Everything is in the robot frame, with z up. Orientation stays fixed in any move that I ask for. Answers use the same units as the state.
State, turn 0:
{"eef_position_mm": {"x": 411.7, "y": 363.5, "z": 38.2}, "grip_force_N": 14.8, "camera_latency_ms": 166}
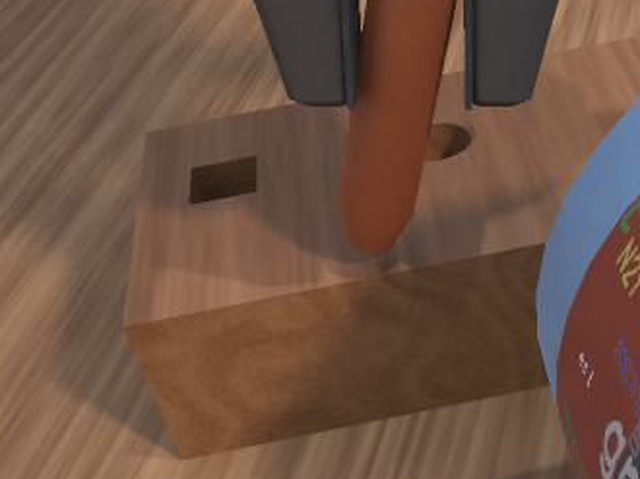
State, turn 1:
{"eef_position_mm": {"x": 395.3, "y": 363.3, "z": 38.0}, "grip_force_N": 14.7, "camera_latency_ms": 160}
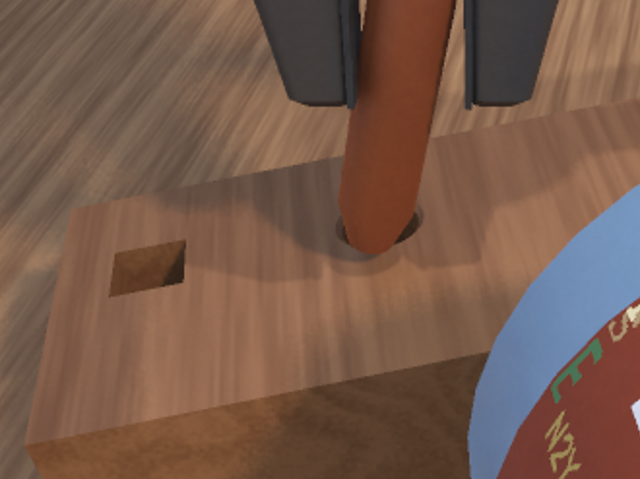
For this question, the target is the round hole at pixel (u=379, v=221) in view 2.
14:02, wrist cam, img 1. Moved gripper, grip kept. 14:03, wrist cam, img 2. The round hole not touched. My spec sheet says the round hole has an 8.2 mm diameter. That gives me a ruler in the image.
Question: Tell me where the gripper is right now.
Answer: {"x": 395.3, "y": 363.3, "z": 38.0}
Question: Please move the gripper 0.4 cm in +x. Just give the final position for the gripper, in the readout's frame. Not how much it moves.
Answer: {"x": 399.3, "y": 363.3, "z": 38.0}
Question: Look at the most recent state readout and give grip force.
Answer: 14.7 N
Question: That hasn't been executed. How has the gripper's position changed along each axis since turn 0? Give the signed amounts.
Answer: {"x": -16.4, "y": -0.2, "z": -0.2}
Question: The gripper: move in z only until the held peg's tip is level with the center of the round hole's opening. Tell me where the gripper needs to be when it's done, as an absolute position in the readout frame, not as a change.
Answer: {"x": 395.3, "y": 363.3, "z": 35.9}
